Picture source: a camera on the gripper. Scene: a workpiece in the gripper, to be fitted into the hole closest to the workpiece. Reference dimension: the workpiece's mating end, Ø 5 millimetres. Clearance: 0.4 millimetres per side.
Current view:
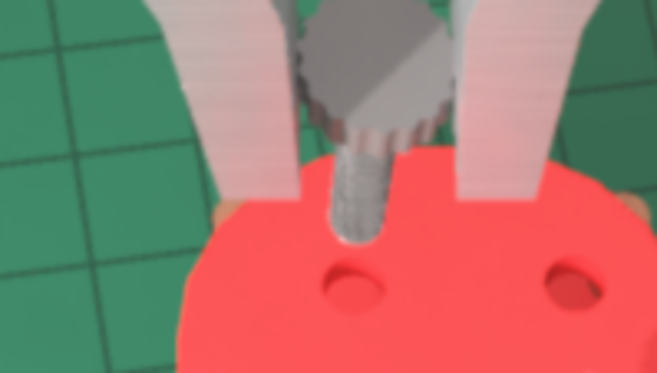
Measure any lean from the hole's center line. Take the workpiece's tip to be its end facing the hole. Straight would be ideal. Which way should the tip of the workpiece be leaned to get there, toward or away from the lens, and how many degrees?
Toward the lens, 5°
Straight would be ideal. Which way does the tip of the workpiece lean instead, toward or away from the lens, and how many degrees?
Away from the lens, 5°
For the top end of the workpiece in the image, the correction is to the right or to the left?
left
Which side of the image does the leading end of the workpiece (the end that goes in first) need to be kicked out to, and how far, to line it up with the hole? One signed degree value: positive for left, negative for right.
-4°
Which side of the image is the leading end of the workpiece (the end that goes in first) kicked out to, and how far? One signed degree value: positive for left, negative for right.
4°
